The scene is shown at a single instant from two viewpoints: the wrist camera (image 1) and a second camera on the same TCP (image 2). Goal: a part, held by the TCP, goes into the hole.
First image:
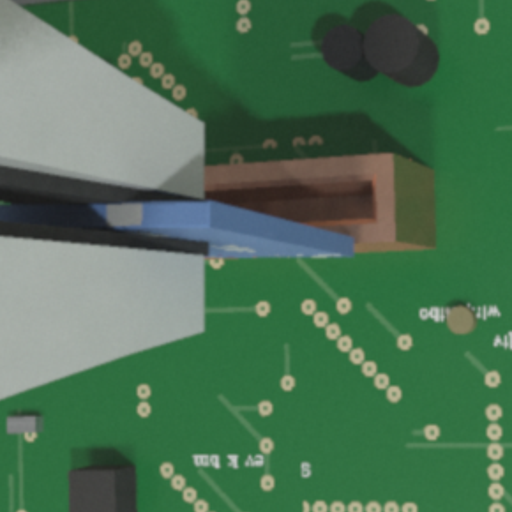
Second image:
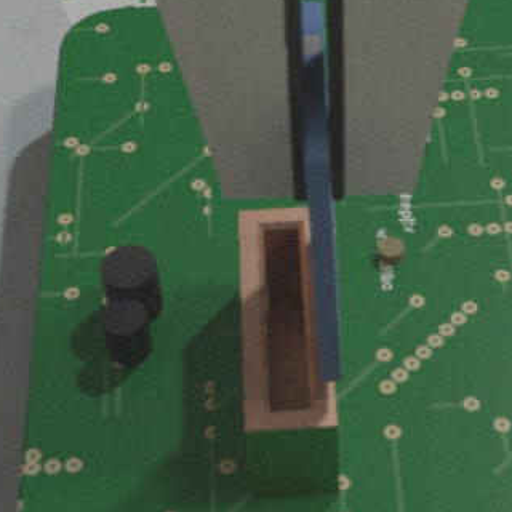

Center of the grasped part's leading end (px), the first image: [252, 248]
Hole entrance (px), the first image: [263, 205]
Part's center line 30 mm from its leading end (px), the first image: [85, 218]
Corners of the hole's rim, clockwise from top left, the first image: [161, 192], [370, 179], [371, 217], [162, 229]
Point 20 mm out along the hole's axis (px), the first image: [158, 183]
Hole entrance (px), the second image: [285, 311]
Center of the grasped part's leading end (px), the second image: [329, 299]
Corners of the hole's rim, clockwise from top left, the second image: [262, 226], [298, 224], [310, 405], [269, 408]
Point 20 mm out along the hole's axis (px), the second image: [275, 189]
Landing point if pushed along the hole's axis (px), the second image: [329, 311]
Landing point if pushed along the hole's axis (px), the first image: [262, 249]

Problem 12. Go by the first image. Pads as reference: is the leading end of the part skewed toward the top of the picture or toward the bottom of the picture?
Down

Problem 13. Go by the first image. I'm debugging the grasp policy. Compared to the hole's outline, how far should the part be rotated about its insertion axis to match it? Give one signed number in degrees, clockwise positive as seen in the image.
-2°

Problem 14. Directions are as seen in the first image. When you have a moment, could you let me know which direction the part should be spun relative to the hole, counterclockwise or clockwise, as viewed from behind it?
Counterclockwise

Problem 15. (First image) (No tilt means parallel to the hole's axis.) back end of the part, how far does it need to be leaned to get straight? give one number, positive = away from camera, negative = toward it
+3°

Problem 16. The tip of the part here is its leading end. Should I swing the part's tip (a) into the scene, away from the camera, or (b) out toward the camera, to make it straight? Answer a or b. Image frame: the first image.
b

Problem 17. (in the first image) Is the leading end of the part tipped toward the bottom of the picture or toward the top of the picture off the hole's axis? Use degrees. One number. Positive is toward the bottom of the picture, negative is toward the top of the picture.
2

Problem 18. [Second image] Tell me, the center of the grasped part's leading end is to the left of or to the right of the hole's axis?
Right

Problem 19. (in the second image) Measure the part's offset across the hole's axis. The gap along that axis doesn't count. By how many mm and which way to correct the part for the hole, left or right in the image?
5.1 mm left
